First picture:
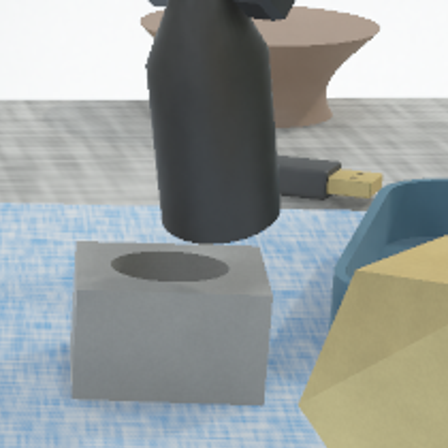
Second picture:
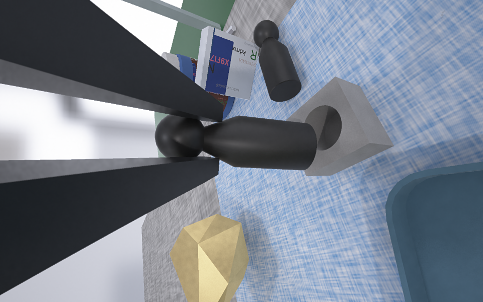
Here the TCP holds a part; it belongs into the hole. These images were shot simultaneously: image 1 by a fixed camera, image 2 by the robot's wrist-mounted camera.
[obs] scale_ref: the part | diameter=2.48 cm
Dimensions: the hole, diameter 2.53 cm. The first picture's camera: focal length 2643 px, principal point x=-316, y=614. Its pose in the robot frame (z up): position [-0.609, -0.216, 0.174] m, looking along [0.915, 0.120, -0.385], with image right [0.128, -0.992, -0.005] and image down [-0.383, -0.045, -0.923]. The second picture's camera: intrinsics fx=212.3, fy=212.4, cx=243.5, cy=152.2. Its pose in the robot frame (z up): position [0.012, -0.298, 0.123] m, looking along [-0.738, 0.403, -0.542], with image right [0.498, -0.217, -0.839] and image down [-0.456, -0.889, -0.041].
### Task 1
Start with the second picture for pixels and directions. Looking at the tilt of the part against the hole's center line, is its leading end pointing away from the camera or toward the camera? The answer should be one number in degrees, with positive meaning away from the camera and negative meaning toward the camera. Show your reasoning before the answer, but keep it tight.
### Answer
If it were straight, the part would be seen about 42° from end-on
It's seen about 59° from end-on
Its back end leans 59 - 42 = 17° away from the camera, so its leading end points toward the camera
Final answer: -17

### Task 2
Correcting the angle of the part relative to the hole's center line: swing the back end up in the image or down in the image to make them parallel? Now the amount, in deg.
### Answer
Up, 1 degree

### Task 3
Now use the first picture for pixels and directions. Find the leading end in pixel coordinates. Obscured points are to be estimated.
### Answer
x=221, y=215

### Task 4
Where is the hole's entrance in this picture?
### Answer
x=169, y=266

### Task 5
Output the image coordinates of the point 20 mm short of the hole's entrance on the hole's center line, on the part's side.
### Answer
x=176, y=174

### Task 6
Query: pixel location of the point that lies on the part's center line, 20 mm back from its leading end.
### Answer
x=213, y=130

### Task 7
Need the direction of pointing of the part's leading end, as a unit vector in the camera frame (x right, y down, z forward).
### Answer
[0.20, 0.79, 0.58]

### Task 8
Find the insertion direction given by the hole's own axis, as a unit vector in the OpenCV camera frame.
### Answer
[0.00, 0.92, 0.39]

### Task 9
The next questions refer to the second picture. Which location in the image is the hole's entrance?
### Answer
x=320, y=128

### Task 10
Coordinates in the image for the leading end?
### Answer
x=303, y=146

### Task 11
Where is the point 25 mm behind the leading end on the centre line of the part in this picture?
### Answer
x=258, y=143

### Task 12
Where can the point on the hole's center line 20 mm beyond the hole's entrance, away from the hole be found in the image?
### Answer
x=295, y=124

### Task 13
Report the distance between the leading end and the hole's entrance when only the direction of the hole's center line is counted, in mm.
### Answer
12.8 mm

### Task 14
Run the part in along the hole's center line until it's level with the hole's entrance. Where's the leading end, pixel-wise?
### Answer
x=319, y=148

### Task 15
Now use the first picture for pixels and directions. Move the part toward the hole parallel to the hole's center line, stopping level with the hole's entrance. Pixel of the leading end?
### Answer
x=216, y=274

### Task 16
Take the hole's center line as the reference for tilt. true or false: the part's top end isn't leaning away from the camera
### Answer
true
